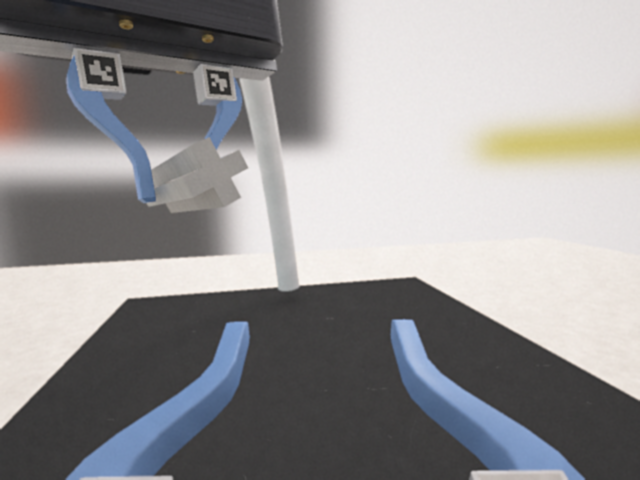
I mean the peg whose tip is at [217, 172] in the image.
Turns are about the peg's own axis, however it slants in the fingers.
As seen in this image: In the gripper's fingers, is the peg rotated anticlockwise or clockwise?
Anticlockwise
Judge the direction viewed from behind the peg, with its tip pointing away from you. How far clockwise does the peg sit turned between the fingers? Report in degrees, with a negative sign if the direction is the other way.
22
